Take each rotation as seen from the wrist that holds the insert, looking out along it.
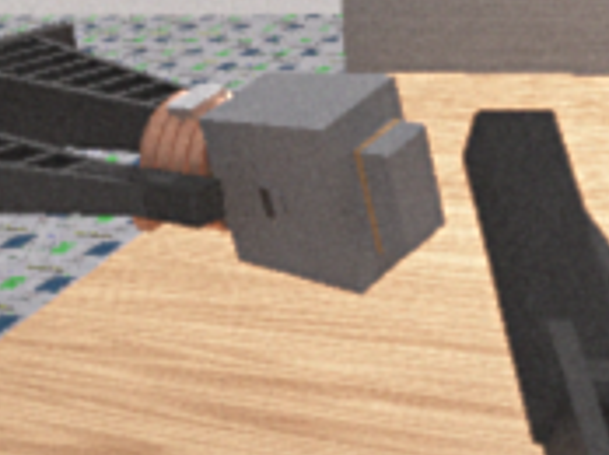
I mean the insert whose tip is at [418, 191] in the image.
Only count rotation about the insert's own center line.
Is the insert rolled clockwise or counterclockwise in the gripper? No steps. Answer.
Clockwise
